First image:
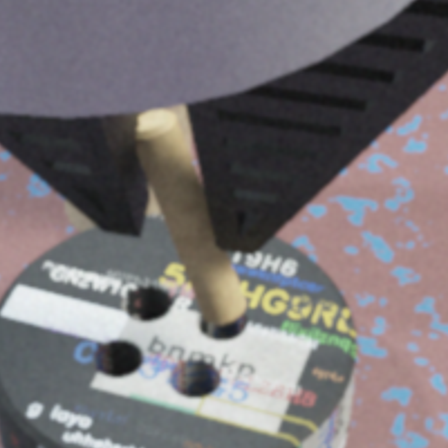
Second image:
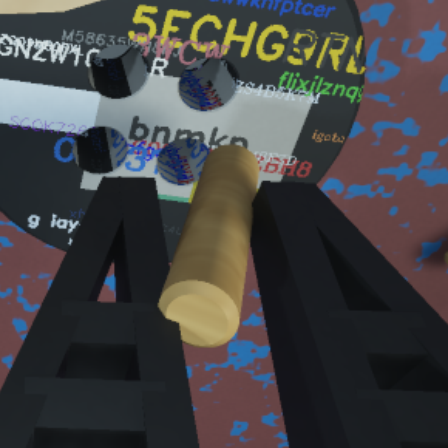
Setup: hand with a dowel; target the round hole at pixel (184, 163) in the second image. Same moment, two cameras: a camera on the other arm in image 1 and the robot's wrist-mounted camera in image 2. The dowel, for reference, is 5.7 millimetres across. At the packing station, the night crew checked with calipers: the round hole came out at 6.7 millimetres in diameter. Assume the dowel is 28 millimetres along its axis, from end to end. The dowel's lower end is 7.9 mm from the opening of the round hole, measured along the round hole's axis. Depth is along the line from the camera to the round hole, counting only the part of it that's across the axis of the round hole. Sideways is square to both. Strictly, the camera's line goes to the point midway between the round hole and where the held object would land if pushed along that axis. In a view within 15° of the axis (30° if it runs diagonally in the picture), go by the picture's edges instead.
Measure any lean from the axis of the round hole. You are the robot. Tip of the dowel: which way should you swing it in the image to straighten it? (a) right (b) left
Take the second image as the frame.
b

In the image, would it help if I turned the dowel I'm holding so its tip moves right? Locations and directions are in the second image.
No

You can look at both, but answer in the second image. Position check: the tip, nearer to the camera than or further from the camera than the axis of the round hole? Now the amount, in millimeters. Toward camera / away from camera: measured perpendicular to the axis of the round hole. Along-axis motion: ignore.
nearer, 2.5 mm

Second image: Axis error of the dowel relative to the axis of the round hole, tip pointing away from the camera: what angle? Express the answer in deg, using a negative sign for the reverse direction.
15

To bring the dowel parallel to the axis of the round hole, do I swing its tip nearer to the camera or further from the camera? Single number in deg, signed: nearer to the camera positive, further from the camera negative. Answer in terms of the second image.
15
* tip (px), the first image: [226, 313]
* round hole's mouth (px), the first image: [195, 377]
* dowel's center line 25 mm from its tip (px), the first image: [160, 144]
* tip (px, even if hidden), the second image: [231, 166]
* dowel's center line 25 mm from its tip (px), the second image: [202, 294]
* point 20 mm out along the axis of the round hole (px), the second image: [224, 270]
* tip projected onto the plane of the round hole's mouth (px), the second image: [214, 131]
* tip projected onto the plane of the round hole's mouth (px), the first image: [225, 356]
